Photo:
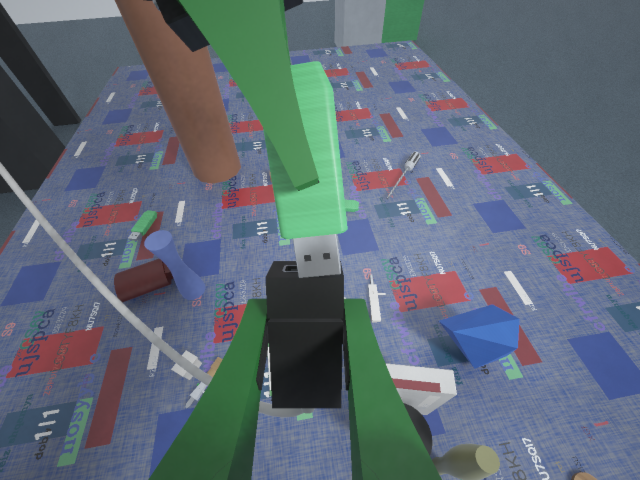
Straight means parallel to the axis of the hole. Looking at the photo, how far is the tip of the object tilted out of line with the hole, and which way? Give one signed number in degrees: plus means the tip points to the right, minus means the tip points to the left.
7.1°
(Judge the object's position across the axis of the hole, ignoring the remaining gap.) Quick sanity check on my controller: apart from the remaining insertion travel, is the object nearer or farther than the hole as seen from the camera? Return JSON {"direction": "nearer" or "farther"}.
{"direction": "nearer"}
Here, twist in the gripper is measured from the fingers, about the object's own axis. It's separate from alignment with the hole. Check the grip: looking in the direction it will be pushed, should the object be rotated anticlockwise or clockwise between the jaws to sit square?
It should be rotated anticlockwise between the jaws.
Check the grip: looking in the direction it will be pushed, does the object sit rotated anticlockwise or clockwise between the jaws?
It sits rotated clockwise between the jaws.
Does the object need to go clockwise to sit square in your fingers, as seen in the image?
No
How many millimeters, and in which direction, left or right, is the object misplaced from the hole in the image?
4.2 mm, right
